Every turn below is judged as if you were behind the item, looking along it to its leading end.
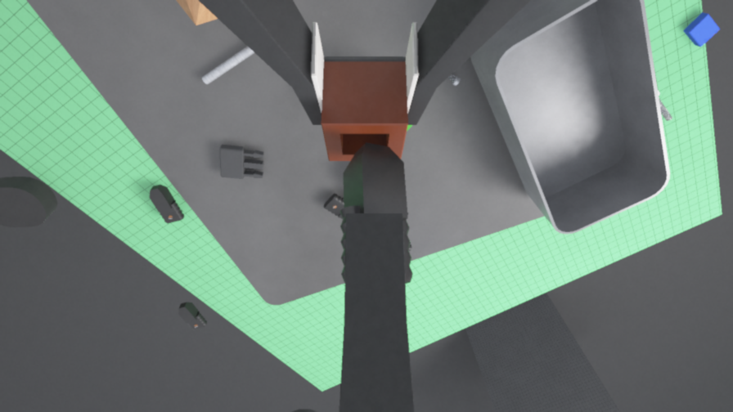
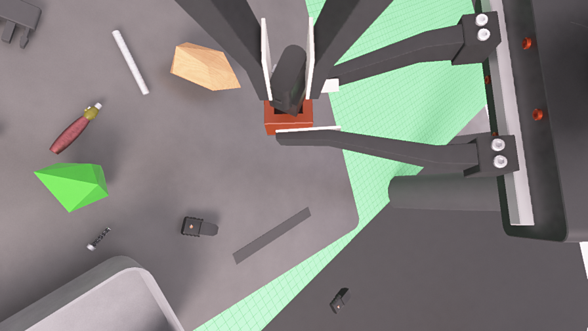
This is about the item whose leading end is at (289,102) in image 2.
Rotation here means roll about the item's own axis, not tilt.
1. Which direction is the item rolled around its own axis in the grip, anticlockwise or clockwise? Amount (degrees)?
25.4° clockwise
